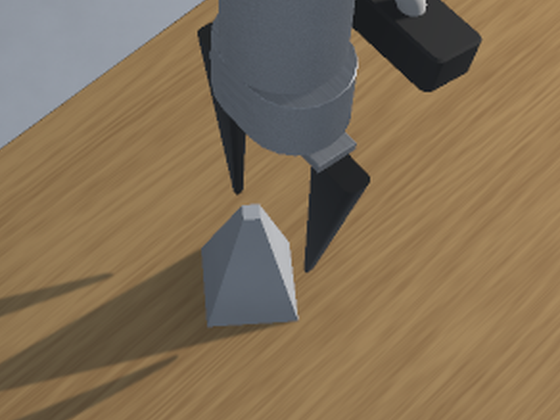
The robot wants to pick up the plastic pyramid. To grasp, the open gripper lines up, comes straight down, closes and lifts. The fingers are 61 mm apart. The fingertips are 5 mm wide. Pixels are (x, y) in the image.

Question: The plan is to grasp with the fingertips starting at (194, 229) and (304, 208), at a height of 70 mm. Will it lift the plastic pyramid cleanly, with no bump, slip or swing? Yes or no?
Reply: Yes
